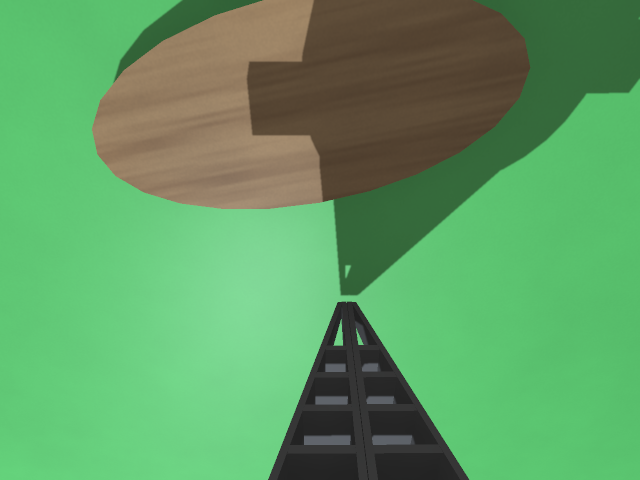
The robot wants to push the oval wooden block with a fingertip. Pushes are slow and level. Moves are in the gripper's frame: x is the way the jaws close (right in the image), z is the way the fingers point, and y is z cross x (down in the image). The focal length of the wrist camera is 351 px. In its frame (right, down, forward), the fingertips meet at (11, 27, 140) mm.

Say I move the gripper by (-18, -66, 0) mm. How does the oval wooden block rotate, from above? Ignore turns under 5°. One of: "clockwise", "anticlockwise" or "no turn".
clockwise

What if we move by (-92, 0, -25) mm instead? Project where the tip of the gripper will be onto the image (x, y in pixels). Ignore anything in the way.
(78, 358)

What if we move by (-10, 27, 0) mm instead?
(322, 355)

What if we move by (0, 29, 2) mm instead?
(344, 355)
